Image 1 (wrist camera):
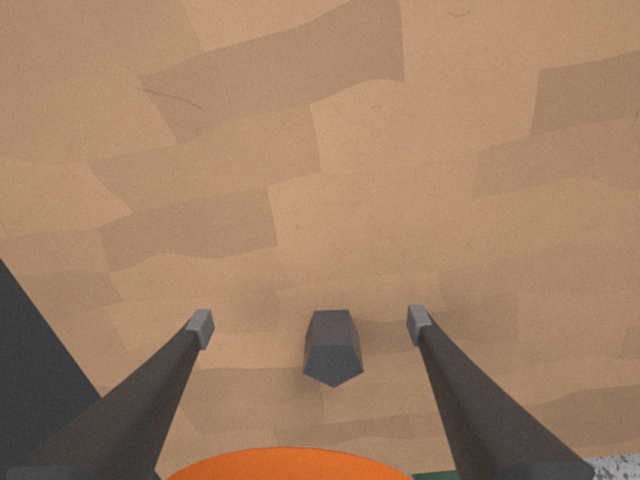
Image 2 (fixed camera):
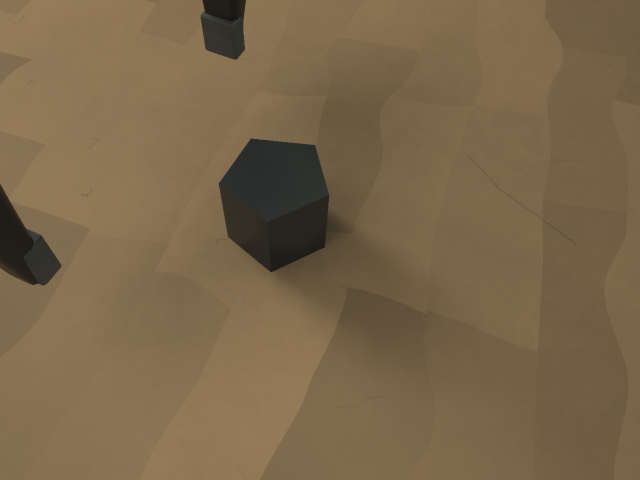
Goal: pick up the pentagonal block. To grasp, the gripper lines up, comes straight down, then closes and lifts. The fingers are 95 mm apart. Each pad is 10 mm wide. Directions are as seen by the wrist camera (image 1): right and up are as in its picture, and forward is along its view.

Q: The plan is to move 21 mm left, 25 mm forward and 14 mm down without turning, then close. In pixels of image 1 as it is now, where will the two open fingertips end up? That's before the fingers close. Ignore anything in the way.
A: (192, 332) and (357, 329)

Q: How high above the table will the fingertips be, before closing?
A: 21 mm

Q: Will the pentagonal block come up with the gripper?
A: No
